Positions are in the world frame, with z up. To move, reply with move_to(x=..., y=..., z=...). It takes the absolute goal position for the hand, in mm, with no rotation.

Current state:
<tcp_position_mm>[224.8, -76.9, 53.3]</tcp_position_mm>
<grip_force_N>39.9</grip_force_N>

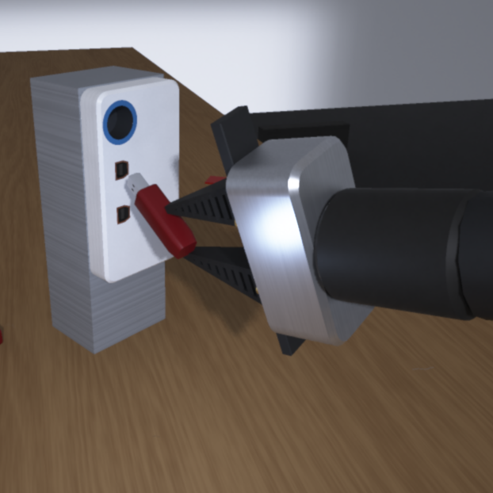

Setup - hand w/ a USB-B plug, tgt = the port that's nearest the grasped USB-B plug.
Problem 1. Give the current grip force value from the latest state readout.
39.9 N

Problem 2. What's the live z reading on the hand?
53.3 mm
